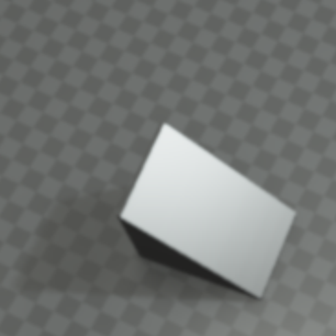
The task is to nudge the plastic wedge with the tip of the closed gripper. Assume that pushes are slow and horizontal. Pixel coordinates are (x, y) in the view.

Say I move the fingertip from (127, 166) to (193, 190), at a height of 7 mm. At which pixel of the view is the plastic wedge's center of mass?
(196, 215)

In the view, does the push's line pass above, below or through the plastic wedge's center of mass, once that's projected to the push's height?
Above it

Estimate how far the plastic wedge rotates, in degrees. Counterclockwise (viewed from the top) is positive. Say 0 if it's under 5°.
-24
